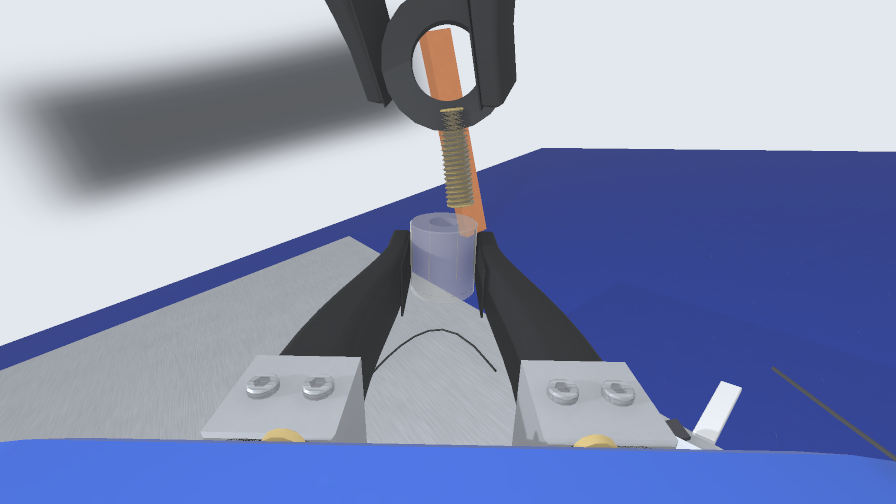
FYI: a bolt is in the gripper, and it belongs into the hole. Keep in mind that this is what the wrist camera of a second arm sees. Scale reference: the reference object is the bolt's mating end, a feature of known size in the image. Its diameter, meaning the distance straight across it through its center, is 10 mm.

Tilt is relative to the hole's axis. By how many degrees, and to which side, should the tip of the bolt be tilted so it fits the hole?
7° to the left
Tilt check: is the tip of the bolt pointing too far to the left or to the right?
right
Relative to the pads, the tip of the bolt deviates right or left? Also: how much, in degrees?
8° right
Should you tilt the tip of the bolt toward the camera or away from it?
away
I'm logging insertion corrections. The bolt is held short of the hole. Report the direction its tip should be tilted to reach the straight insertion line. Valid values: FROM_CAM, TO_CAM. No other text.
FROM_CAM
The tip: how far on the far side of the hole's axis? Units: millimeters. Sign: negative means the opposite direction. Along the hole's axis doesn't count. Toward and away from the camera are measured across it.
3.0
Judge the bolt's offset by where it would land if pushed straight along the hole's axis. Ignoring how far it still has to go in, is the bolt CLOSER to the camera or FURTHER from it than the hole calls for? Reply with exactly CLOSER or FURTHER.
FURTHER
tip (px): (460, 204)
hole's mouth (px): (443, 221)
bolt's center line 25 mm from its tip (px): (453, 130)
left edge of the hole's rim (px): (428, 221)
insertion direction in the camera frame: [-0.02, 0.92, 0.39]
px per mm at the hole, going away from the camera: 0.9
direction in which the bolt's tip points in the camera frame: [0.11, 0.94, 0.33]
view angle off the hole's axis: 72°
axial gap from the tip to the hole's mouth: 5.4 mm
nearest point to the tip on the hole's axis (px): (444, 206)
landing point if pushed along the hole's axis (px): (460, 219)
